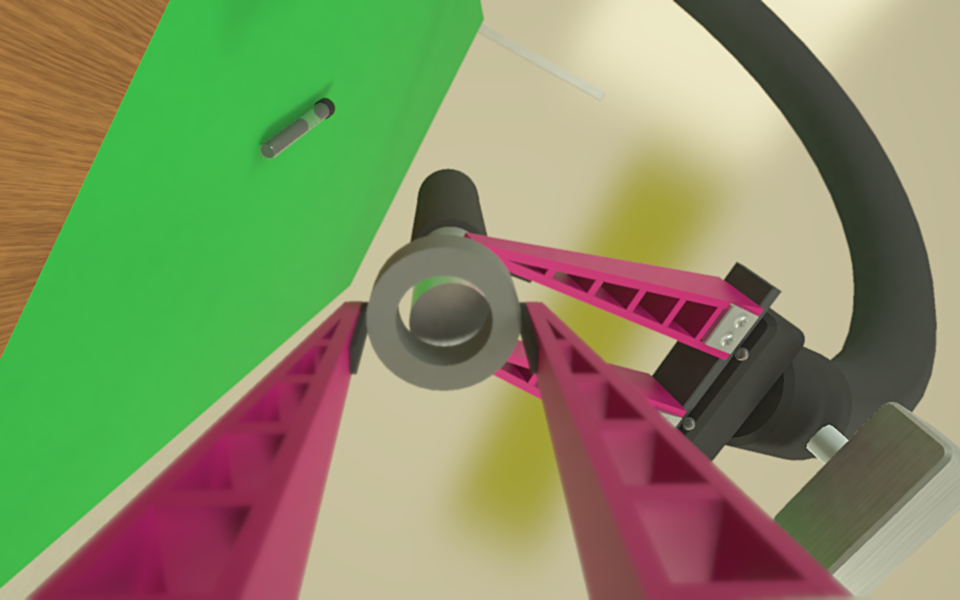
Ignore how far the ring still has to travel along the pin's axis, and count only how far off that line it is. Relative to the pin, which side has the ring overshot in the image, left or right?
Left
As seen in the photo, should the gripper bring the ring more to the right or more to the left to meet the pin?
It should bring it more to the right.
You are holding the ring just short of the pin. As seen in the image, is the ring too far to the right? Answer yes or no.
No
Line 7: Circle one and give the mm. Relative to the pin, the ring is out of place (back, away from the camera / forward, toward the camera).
Forward, toward the camera, 6.8 mm
